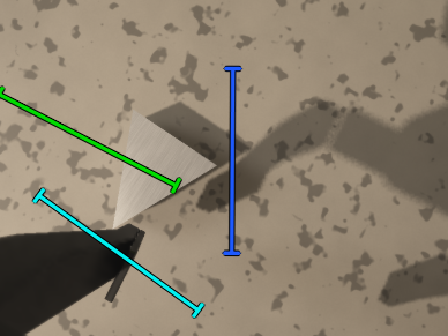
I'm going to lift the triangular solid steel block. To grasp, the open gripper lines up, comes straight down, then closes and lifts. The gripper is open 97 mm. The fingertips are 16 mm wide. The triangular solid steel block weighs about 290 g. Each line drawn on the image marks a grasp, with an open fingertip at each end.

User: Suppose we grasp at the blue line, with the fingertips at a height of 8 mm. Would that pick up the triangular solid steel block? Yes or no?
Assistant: No
